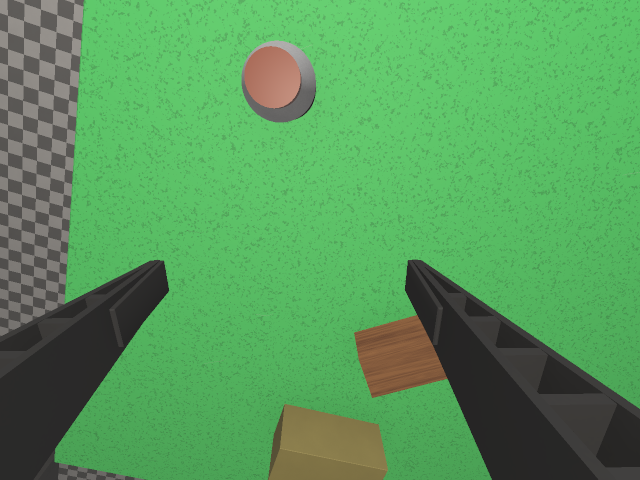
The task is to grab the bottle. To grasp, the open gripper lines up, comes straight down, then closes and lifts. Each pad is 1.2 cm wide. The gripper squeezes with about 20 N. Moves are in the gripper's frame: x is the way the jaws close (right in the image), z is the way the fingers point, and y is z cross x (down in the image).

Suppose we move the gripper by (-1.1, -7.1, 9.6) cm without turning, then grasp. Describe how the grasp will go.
It's held firmly, and lifts cleanly.

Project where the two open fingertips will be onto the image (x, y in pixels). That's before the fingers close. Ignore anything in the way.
(198, 79) and (353, 80)
